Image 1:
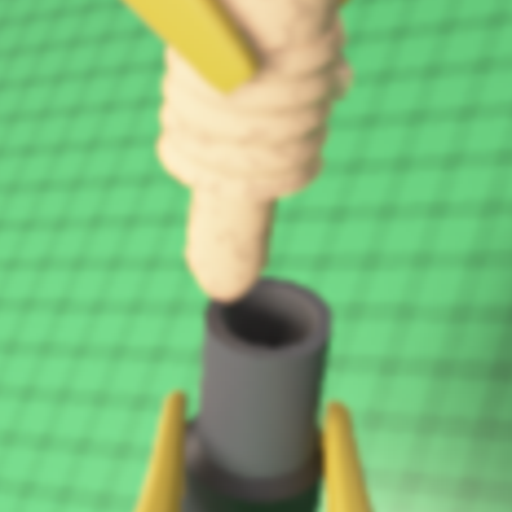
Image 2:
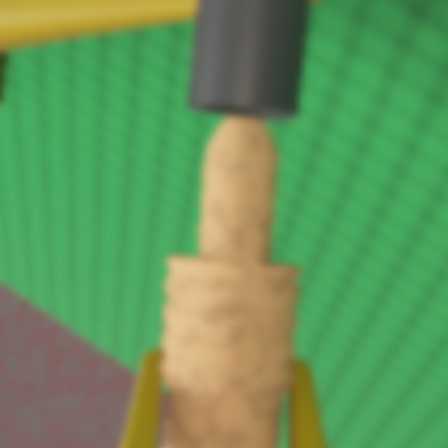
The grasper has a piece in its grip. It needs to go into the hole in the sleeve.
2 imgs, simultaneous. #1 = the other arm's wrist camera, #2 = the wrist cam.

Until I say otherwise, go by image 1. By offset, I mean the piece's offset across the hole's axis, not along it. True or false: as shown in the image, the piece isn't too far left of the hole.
False
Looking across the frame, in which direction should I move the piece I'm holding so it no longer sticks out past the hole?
To the right.
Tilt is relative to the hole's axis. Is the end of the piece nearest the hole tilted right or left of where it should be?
left
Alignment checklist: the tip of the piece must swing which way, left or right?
right
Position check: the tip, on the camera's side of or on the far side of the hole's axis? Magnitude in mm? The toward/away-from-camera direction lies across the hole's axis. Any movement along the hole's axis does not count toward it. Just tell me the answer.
Far side, 2.3 mm
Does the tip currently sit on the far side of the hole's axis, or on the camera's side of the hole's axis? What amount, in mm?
Far side, 2.3 mm
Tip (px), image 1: (224, 284)
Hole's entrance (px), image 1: (269, 316)
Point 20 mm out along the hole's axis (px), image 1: (289, 125)
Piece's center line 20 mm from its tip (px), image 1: (250, 89)
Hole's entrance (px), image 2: (242, 112)
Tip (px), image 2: (245, 120)
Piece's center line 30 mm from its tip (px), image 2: (223, 416)
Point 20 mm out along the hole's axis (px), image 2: (221, 304)
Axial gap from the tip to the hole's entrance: 1.3 mm
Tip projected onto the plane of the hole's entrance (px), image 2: (246, 107)
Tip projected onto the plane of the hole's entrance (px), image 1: (223, 296)
